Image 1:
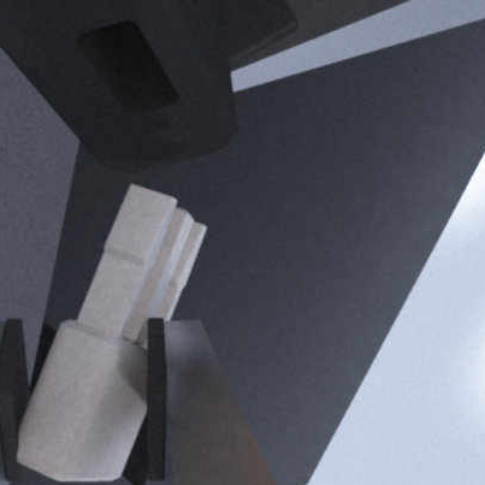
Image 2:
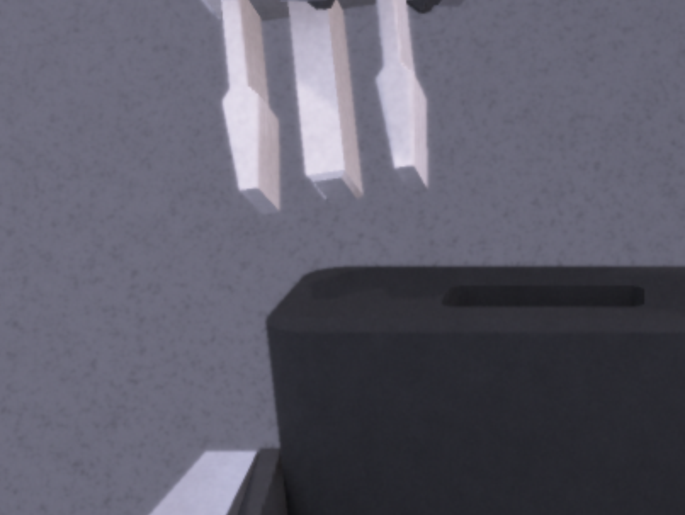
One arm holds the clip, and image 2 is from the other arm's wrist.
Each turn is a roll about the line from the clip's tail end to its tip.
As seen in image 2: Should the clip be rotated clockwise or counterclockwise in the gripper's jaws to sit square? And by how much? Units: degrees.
22° counterclockwise
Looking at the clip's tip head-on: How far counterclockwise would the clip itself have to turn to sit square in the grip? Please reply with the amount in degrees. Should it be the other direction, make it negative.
+22
